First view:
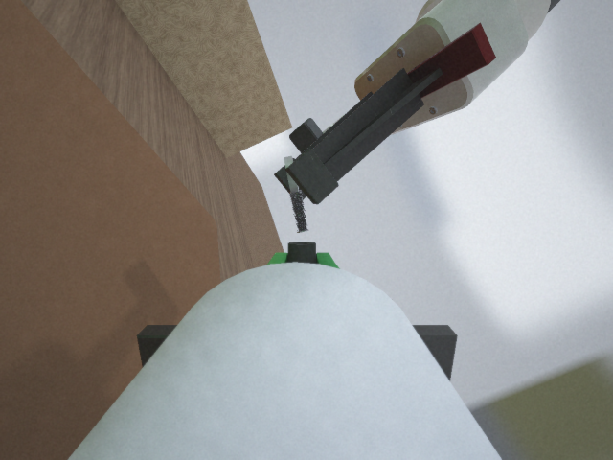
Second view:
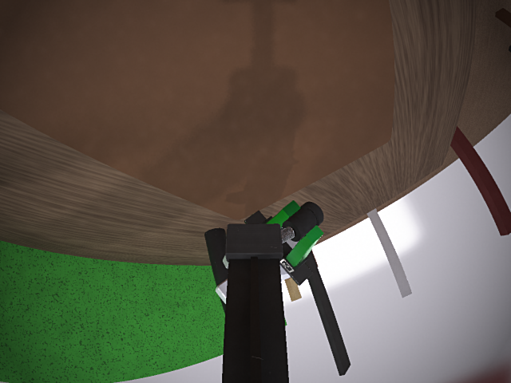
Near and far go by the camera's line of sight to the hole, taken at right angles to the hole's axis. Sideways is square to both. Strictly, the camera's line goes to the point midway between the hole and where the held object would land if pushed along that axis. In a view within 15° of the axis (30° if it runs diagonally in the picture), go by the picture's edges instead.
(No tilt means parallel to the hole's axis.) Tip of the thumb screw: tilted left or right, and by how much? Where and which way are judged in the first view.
Right by 11°
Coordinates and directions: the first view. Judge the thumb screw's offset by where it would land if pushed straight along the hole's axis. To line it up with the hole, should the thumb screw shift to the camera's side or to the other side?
the camera's side
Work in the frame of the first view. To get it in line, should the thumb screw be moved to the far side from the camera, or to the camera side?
To the camera side, 8 mm.
